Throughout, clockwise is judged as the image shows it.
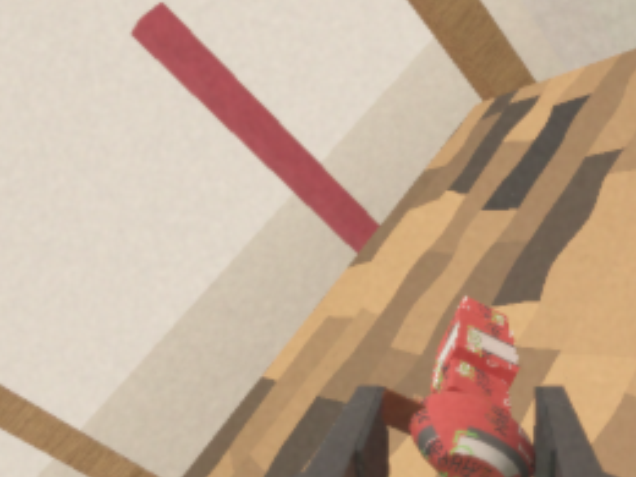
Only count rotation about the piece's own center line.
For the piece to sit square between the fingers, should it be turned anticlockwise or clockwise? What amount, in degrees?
Anticlockwise, 26 degrees
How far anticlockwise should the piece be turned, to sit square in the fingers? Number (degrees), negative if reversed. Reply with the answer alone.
26
